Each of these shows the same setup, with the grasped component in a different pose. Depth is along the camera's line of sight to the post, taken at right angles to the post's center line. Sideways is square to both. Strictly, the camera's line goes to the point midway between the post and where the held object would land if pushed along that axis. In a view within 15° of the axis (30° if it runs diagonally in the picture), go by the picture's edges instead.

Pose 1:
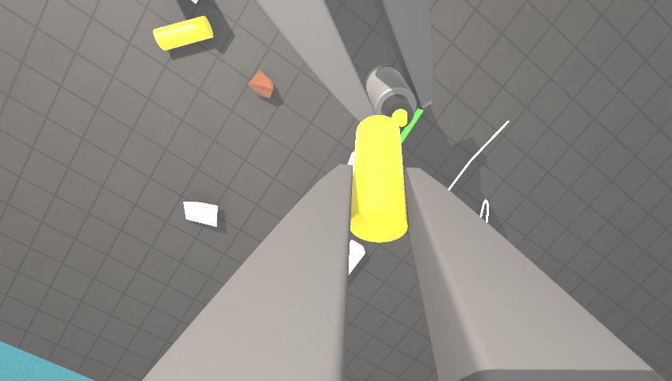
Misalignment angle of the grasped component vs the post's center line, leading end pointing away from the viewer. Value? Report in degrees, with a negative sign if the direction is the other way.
-5.3

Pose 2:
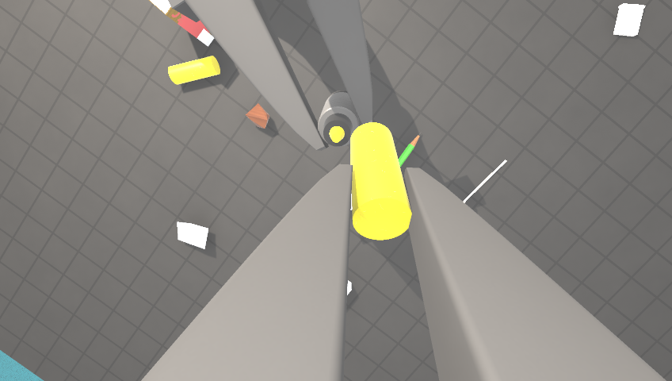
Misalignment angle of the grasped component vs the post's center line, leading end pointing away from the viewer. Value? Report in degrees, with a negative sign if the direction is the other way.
-9.0
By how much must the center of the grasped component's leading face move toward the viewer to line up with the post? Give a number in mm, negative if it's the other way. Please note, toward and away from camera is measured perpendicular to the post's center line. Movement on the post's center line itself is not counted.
-1

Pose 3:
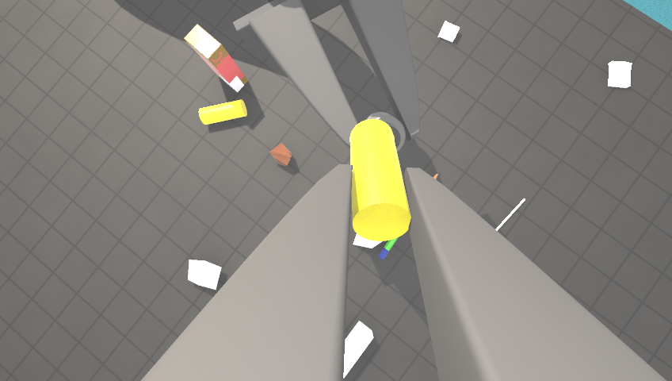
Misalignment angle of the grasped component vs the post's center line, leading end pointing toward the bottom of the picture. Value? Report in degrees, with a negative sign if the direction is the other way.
-25.2
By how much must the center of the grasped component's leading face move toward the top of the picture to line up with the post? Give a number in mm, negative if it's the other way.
-3
